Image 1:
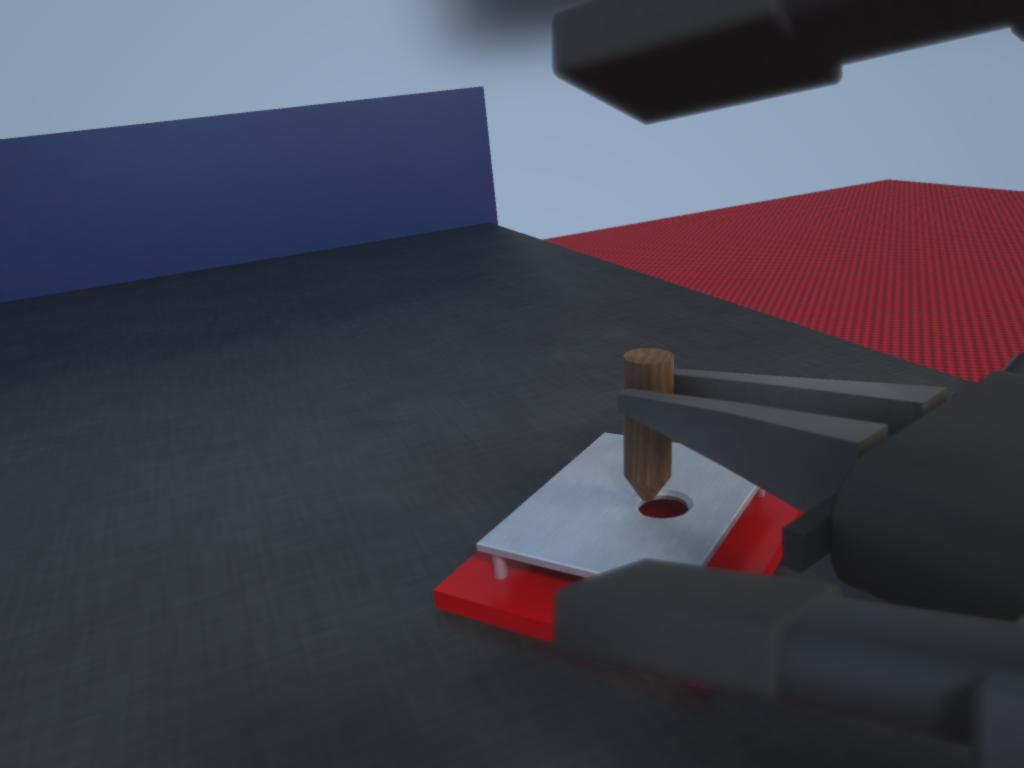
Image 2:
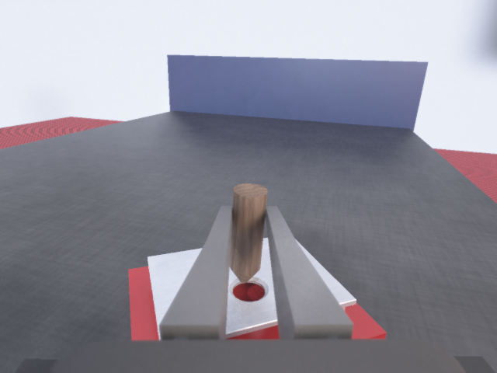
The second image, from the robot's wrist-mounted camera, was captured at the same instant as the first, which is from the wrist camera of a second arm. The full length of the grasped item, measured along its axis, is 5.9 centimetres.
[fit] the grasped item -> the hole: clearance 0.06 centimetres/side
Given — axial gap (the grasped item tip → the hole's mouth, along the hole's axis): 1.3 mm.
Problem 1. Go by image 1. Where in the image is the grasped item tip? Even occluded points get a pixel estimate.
[647, 498]
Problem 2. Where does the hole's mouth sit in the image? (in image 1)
[662, 503]
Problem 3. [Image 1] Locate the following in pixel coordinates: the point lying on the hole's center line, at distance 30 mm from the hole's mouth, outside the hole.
[659, 432]
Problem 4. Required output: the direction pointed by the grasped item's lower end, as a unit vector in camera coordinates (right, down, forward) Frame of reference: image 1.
[0.05, 0.93, 0.36]
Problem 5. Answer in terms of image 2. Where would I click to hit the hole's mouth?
[248, 288]
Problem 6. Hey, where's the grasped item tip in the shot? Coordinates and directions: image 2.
[243, 280]
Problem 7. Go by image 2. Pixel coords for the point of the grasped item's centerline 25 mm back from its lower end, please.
[246, 244]
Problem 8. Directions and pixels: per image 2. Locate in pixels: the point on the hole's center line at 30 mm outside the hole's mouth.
[250, 242]
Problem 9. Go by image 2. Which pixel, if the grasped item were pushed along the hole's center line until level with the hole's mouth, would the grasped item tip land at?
[243, 282]
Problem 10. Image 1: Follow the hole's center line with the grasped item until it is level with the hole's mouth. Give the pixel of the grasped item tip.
[647, 501]
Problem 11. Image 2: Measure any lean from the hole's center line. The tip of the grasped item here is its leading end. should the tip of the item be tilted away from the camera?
no
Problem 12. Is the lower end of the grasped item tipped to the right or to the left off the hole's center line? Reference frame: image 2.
Left
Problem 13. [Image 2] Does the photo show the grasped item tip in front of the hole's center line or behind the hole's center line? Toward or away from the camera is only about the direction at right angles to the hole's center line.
Behind
